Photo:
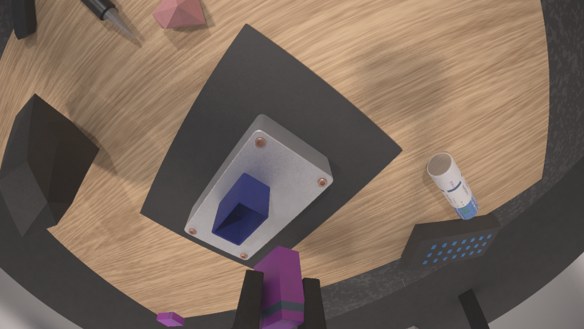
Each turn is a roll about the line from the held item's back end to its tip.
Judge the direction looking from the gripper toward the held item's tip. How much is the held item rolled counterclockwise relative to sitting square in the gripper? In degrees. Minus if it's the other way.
-22
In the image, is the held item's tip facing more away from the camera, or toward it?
Away
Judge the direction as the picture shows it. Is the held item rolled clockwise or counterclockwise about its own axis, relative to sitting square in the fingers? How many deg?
Clockwise, 22°
